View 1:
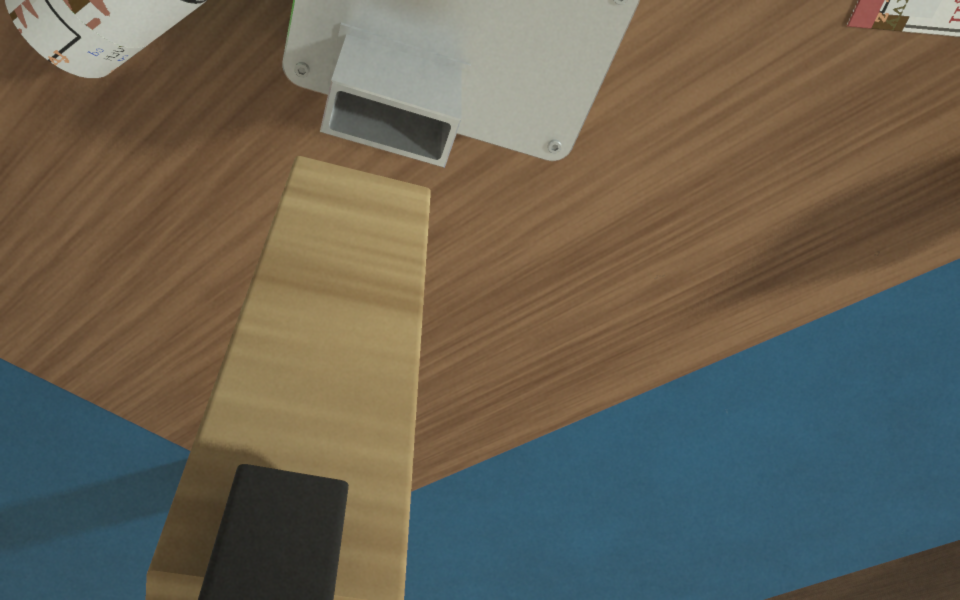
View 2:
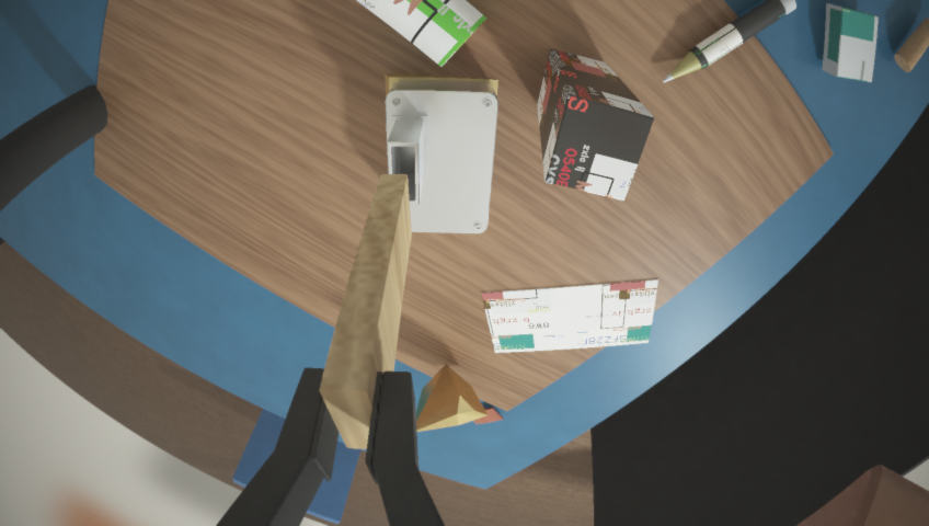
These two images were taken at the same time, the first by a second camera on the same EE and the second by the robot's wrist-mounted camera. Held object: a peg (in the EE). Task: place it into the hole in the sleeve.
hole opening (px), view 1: (390, 126)
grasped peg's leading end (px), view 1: (359, 192)
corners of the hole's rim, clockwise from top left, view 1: (336, 89), (452, 124), (439, 161), (327, 128)
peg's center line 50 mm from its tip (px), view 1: (324, 364)
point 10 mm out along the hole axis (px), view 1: (386, 146)
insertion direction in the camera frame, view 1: [-0.02, -0.63, 0.77]
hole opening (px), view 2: (403, 174)
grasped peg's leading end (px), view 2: (396, 206)
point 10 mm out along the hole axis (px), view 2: (401, 185)
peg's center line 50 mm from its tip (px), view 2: (377, 300)
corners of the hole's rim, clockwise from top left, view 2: (390, 146), (414, 146), (415, 201), (393, 201)
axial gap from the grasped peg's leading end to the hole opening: 34.2 mm
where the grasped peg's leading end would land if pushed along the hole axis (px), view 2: (405, 166)
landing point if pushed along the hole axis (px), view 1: (375, 117)

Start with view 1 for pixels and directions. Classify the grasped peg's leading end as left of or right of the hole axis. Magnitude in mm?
left, 3.8 mm

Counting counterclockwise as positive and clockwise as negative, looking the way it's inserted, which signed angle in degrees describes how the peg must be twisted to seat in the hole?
-2°

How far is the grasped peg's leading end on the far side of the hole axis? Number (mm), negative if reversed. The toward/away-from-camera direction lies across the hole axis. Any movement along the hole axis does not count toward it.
-1.4
